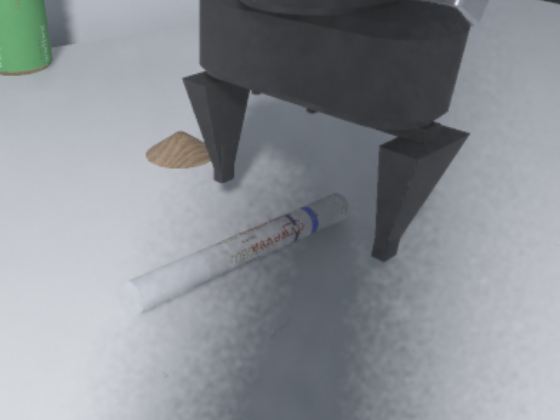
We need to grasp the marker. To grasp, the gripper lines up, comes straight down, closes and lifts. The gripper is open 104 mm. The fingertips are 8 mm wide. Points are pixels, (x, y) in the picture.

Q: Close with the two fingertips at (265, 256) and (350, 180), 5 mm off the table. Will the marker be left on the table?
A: Yes.
